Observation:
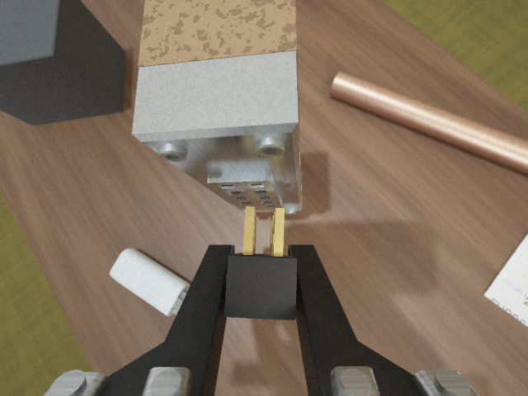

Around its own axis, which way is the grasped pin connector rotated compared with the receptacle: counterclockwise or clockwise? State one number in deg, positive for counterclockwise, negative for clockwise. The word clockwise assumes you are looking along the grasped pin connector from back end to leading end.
-9
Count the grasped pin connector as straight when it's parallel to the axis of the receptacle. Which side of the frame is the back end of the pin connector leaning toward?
Left
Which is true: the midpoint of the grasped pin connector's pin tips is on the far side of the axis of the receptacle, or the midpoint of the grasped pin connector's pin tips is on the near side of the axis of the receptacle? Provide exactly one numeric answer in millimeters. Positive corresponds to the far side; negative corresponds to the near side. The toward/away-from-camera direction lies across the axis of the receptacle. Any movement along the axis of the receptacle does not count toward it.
1.8
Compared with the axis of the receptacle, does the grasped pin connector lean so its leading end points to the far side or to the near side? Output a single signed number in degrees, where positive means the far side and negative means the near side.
-1
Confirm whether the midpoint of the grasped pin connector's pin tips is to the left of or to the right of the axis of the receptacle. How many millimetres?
Right, 4.1 mm
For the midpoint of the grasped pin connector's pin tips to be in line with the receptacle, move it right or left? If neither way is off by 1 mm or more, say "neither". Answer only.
Left
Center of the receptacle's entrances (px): (252, 198)
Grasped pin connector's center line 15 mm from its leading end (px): (262, 261)
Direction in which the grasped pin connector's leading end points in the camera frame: [0.05, -0.98, 0.19]
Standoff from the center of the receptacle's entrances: 5.4 mm
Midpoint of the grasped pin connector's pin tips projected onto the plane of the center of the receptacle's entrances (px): (264, 199)
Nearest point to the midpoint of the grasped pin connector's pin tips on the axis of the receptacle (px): (252, 214)
